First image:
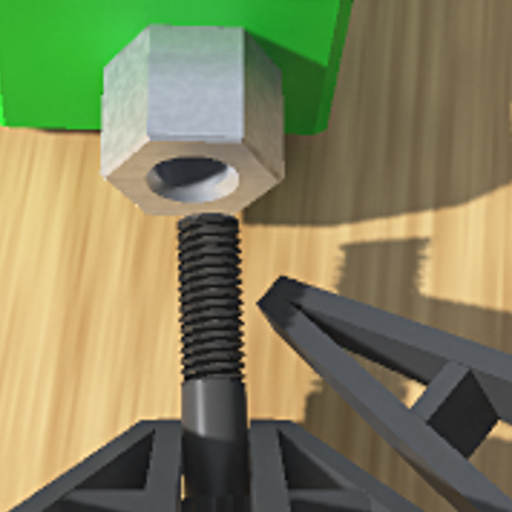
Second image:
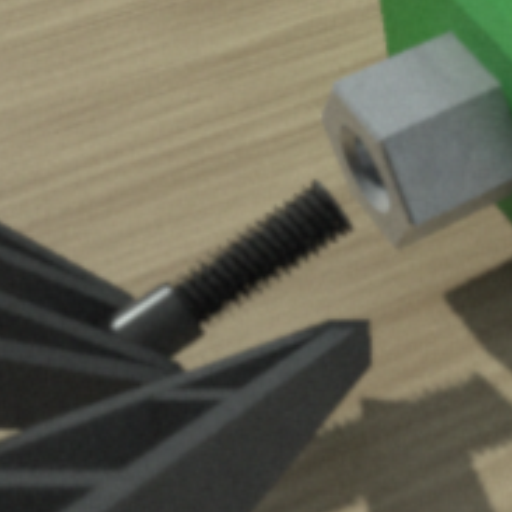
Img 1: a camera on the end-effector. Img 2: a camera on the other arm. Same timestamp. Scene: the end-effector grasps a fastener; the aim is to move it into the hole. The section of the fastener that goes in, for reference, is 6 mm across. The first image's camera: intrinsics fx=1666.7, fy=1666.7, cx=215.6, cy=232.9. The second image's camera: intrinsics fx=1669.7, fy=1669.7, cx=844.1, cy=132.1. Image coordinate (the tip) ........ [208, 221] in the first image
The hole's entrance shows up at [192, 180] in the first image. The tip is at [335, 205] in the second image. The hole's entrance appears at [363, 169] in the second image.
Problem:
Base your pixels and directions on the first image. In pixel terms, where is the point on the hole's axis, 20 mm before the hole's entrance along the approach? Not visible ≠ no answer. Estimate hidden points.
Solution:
[190, 382]

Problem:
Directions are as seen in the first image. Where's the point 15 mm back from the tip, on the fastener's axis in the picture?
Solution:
[213, 383]

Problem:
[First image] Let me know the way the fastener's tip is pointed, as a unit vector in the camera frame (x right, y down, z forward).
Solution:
[-0.03, -0.96, 0.27]

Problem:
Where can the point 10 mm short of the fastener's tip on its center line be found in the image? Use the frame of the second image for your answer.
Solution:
[236, 272]

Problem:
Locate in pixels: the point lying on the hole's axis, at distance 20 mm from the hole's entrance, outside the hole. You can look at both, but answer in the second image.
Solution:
[147, 270]

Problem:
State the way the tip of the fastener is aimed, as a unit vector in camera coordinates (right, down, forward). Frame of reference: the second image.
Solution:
[0.74, -0.57, 0.37]

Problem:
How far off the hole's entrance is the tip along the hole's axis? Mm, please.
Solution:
3.8 mm

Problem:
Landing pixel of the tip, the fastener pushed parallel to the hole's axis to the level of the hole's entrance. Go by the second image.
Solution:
[373, 186]

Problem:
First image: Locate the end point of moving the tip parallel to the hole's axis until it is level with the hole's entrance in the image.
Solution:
[208, 185]

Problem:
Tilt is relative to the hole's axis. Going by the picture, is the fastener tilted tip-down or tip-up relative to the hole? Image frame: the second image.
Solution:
tip-up

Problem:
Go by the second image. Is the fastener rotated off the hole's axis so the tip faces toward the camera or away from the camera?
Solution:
toward

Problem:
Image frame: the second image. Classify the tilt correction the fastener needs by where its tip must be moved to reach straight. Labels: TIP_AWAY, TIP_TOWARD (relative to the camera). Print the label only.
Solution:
TIP_AWAY

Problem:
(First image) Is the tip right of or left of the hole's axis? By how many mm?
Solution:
right, 1.5 mm

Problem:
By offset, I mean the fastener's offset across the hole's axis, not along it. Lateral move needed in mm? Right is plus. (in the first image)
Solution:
-1.5 mm

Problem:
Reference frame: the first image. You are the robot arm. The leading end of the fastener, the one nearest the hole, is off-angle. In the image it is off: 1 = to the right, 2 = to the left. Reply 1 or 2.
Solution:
2

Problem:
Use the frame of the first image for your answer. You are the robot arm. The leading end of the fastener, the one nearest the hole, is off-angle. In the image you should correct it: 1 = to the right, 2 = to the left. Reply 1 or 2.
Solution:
1
